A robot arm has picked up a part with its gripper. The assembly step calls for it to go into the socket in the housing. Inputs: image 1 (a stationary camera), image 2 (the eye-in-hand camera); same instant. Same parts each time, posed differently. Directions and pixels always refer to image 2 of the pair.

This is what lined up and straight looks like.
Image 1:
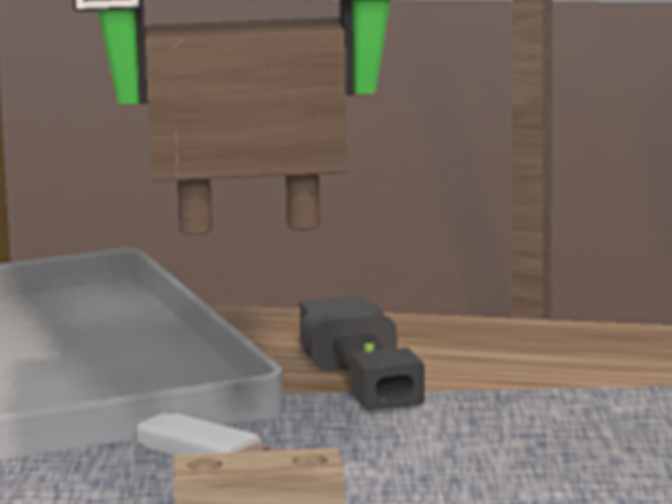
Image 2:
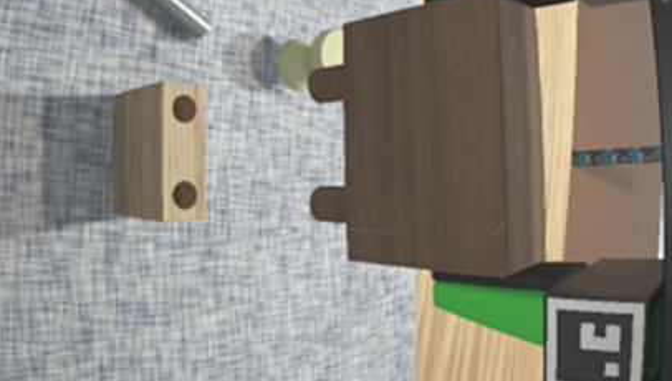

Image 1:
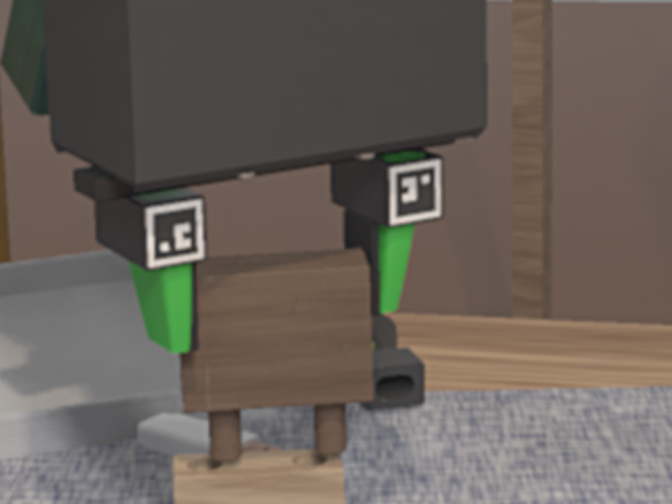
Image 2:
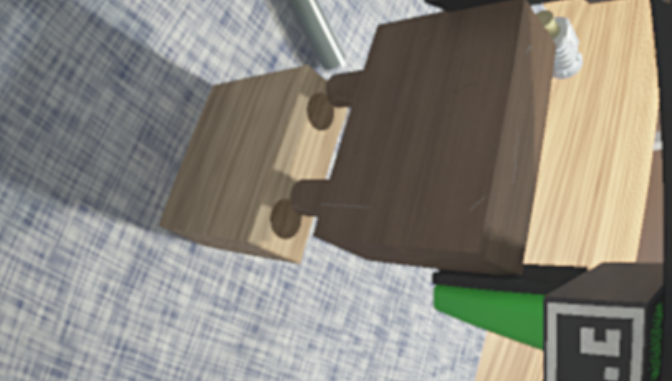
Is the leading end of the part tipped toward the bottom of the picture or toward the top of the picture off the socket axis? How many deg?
1° up
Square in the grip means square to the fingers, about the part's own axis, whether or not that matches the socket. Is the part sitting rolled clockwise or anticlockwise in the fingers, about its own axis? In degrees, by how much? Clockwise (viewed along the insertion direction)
24° clockwise
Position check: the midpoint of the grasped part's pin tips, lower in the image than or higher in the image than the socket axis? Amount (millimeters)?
4.8 mm higher
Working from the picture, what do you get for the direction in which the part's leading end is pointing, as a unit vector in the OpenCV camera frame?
[-0.82, 0.07, 0.57]
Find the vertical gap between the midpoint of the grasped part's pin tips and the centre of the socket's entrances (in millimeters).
2.5

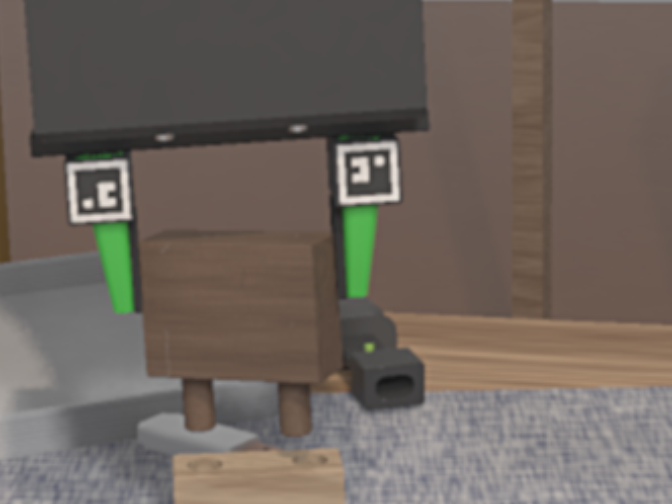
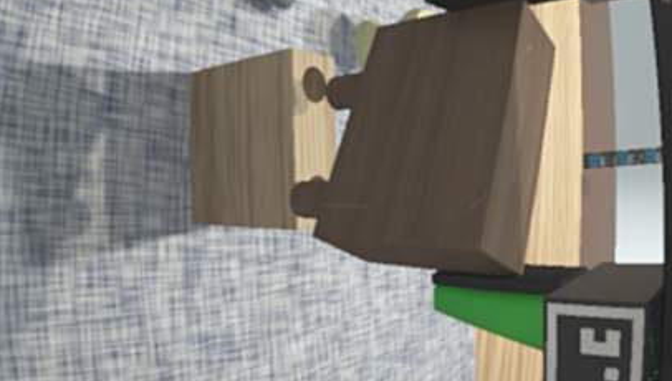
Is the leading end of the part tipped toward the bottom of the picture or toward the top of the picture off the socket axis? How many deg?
1° up
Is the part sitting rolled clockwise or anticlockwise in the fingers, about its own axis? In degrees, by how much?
25° clockwise
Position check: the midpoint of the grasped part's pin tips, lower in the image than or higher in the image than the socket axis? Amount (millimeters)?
1.4 mm lower
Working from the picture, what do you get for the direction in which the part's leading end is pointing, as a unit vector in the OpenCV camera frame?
[-0.82, 0.08, 0.57]
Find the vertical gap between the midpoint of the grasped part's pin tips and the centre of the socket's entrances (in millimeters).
6.6
